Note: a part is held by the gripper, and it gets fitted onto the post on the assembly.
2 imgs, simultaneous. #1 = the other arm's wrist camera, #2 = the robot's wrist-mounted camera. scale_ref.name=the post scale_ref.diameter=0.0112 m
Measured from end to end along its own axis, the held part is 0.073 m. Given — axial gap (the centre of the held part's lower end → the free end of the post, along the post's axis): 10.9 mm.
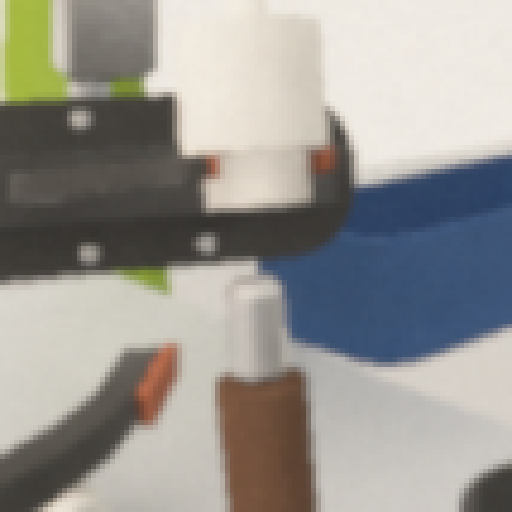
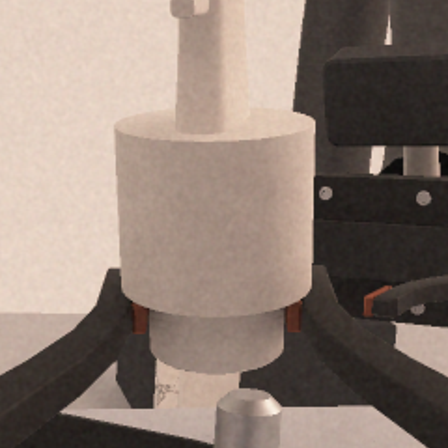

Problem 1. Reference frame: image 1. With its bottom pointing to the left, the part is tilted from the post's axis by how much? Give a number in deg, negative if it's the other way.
1
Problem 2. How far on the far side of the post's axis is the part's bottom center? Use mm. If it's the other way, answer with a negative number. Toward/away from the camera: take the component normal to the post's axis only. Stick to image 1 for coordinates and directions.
14.0
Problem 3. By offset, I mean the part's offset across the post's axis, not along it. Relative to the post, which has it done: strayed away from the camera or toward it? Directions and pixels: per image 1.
away
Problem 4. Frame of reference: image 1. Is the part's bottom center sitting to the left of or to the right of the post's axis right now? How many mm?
Right, 2.5 mm
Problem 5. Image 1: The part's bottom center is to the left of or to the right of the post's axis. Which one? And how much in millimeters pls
Right, 2.5 mm
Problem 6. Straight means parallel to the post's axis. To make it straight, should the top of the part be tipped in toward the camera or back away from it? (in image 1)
It should be tipped 11 degrees in toward the camera.
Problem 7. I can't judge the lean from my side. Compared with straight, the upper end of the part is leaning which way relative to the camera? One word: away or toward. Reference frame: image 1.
away
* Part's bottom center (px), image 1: [258, 205]
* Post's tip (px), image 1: [251, 280]
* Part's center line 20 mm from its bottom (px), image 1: [252, 102]
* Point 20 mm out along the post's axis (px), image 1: [242, 172]
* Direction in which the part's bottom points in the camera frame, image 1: [0.06, 0.99, 0.13]
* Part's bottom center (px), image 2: [216, 346]
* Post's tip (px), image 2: [250, 394]
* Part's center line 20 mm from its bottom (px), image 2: [215, 222]
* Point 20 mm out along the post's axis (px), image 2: [258, 278]
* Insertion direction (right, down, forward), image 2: [-0.06, 0.99, 0.15]
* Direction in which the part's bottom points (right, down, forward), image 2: [0.03, 0.95, 0.32]
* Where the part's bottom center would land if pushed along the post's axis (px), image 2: [212, 414]
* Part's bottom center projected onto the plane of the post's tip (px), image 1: [262, 260]
